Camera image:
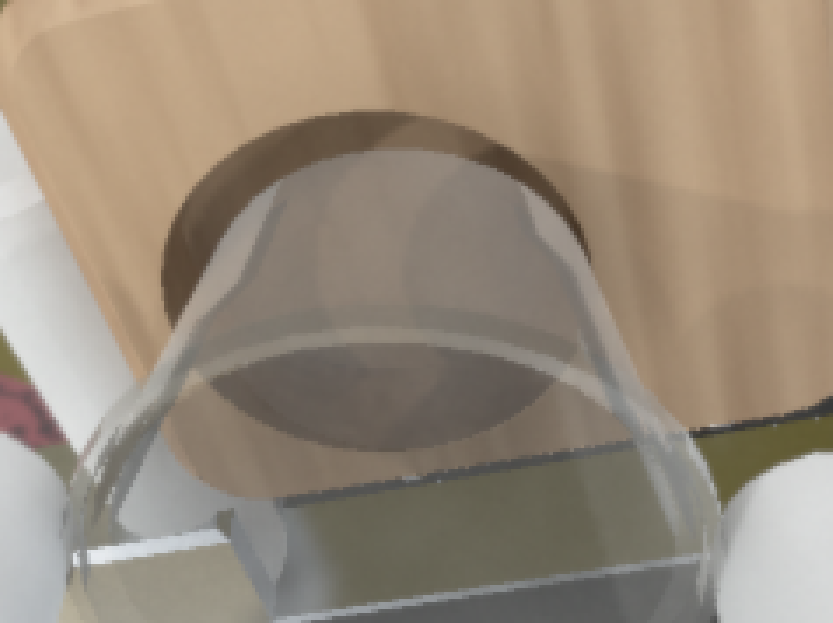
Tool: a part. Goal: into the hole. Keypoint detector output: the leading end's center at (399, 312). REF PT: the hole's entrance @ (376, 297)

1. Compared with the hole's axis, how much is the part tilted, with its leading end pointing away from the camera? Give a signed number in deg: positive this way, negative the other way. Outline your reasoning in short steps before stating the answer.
Leading end at (399, 312)
20 mm back along its center line: (393, 513)
If it were straight, that would be at (393, 513)
The difference has a component of 0.0 px towards the camera
At about 11.04 px/mm, that's 0.0 / 11.04 = 0.0 mm
Its tail end leans asin(0.0 / 20) = 0° that way
Answer: 0
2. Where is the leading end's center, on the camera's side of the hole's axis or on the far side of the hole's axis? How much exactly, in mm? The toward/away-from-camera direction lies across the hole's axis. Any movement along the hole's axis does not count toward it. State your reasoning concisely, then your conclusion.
Leading end at (399, 312), hole at (376, 297)
Gap along the axis ≈ 2.9 mm
Pushed straight in, it lands at (400, 287)
Its miss has a component of 10.8 px towards the camera
Scale that way ≈ 10.53 px/mm
Offset = 10.8 / 10.53 = 1.0 mm
Answer: 1.0 mm to the camera's side
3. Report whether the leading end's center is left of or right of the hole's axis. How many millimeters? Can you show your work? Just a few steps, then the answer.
Leading end at (399, 312), hole at (376, 297)
Gap along the axis ≈ 2.9 mm
Pushed straight in, it lands at (400, 287)
Its miss has a component of 23.3 px right
Scale that way ≈ 13.39 px/mm
Offset = 23.3 / 13.39 = 1.7 mm
Answer: 1.7 mm right
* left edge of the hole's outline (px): (161, 288)
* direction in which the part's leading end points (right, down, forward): [0.04, -0.64, 0.77]
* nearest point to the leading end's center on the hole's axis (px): (375, 322)
